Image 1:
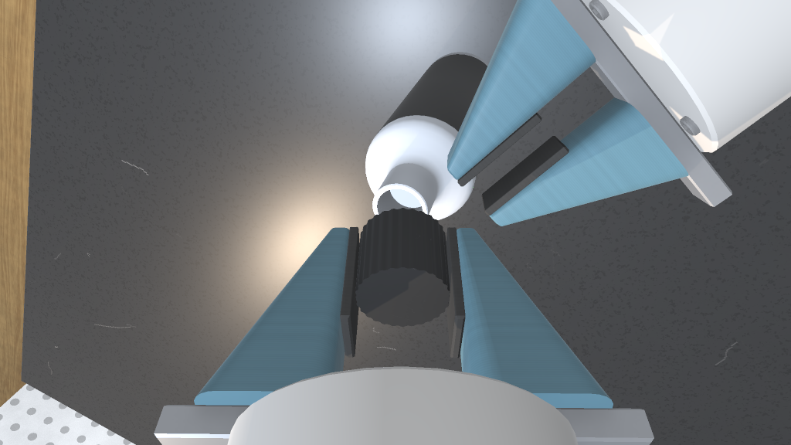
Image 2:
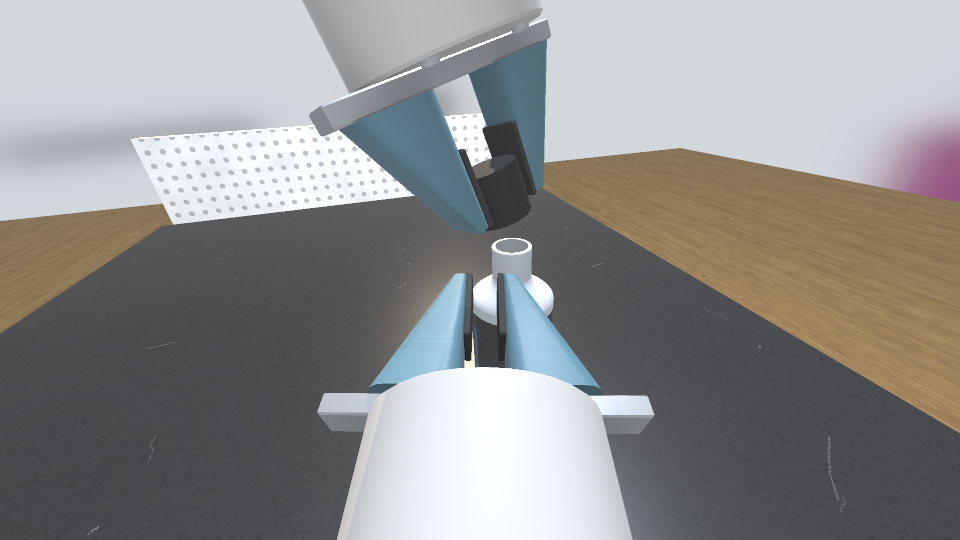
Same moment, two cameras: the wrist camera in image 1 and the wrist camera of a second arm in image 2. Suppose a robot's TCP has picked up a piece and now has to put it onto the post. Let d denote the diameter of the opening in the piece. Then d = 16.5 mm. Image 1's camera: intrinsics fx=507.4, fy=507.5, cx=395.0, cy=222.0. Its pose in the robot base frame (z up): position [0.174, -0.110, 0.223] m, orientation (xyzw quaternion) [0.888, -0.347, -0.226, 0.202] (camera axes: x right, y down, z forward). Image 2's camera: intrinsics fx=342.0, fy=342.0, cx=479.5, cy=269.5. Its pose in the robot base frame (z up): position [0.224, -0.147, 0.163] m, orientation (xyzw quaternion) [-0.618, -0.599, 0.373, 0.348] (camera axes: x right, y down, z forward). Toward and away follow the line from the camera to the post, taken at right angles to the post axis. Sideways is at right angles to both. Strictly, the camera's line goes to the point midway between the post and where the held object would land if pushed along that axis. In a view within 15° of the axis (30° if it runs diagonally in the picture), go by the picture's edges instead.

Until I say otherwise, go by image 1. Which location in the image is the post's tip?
(399, 209)

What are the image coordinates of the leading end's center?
(402, 239)

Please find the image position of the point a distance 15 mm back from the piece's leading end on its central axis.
(402, 285)

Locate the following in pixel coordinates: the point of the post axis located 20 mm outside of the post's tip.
(378, 250)

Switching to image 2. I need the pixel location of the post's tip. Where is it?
(511, 245)

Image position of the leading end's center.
(503, 215)

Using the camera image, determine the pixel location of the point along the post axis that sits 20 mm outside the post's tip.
(511, 196)

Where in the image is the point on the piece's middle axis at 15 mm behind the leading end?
(489, 178)

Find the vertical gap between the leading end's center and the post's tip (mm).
14 mm

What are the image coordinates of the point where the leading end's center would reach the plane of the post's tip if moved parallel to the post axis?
(503, 248)

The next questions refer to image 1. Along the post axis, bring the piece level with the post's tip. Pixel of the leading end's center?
(415, 213)

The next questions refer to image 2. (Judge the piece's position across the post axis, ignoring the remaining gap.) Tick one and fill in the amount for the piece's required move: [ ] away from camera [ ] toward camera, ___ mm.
Away from camera, 3 mm

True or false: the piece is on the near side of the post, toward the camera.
True

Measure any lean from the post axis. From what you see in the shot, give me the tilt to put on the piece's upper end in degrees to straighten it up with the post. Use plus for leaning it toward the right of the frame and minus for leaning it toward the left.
18°

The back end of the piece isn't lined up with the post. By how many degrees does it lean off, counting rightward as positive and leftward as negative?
-18°

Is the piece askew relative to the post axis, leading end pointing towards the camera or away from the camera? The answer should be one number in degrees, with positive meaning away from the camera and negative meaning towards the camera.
+3

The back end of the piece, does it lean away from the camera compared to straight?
No
